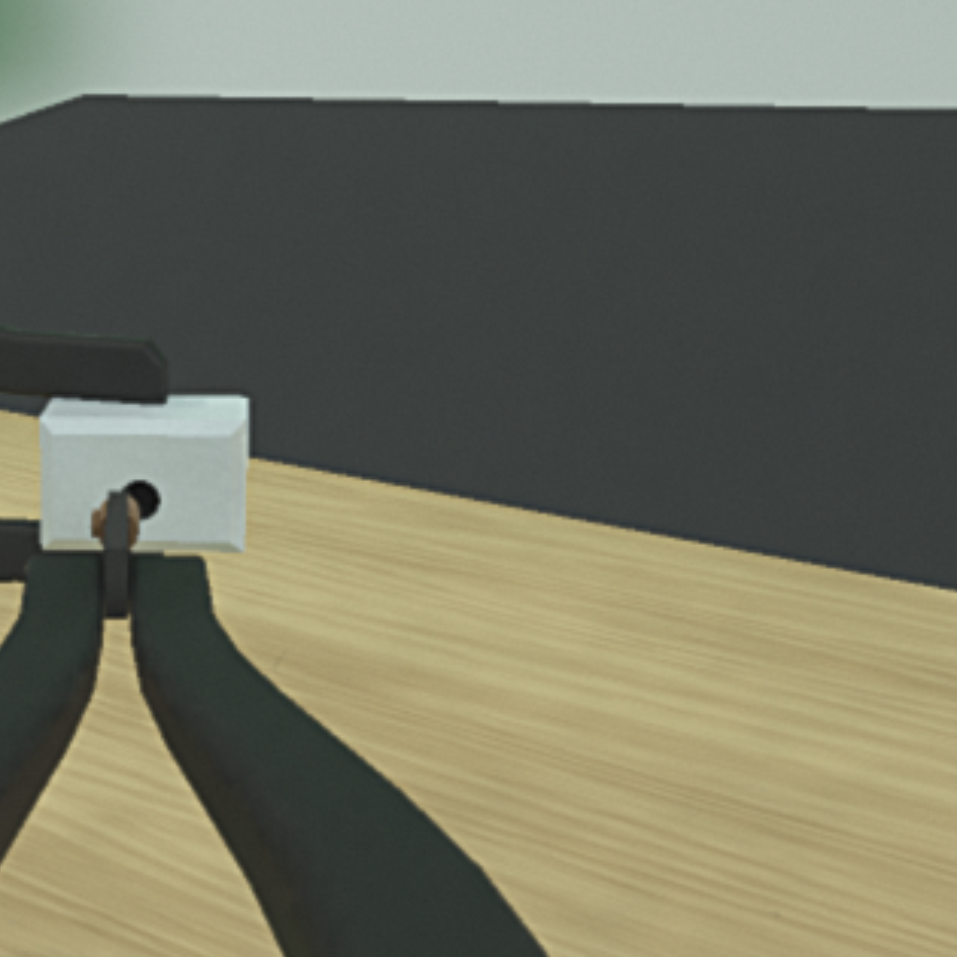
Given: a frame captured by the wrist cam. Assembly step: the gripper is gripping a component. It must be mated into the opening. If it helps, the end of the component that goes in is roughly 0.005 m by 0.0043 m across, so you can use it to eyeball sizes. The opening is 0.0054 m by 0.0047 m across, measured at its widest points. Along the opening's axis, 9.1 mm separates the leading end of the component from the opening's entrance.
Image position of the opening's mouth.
[139, 500]
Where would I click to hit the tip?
[119, 513]
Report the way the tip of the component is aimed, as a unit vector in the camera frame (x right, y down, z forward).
[0.03, -0.23, 0.97]
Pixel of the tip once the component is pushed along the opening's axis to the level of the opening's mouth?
[126, 494]
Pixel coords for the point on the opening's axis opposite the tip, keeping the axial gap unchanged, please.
[133, 519]
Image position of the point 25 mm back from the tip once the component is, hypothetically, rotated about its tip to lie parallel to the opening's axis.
[96, 575]
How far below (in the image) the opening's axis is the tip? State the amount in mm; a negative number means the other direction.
-0.6
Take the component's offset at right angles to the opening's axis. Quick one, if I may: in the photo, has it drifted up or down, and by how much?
Up, 0.6 mm
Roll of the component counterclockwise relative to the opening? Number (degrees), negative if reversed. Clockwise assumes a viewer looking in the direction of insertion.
0
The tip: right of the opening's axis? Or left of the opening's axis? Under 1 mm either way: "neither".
Left
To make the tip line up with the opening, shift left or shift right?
Right
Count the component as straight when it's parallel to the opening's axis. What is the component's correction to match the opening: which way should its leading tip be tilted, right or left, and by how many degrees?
Right, 4 degrees
